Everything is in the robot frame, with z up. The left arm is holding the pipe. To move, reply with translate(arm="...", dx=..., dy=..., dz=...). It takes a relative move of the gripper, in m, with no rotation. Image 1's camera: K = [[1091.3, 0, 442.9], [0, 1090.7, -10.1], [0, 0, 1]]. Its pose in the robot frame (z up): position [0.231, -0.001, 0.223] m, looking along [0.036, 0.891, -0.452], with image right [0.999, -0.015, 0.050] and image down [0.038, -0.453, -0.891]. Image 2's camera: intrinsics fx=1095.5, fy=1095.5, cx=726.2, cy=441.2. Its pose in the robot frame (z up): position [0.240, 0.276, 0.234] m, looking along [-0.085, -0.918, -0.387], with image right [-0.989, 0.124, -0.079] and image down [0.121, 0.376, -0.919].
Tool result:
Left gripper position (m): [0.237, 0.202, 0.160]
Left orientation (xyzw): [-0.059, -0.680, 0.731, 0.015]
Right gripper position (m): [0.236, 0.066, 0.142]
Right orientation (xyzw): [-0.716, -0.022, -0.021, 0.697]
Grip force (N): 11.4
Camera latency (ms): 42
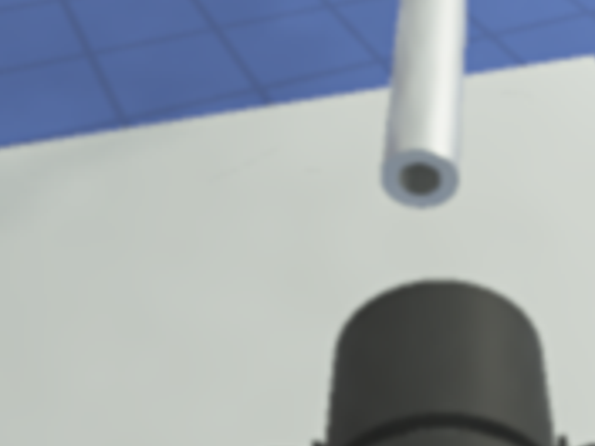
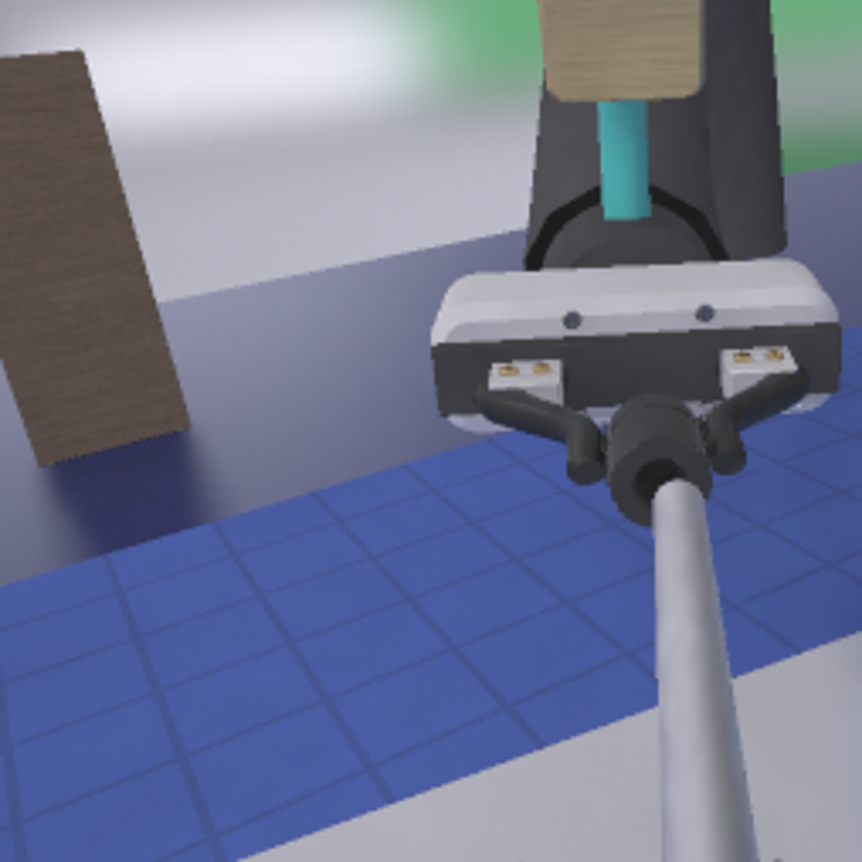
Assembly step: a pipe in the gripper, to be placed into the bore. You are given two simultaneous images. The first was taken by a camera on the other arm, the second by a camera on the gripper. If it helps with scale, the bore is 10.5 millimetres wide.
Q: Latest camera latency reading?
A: 42 ms
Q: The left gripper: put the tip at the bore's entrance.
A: translate(arm="left", dx=0.002, dy=-0.021, dz=-0.005)
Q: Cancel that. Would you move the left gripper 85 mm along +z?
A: translate(arm="left", dx=0.000, dy=0.000, dz=0.085)
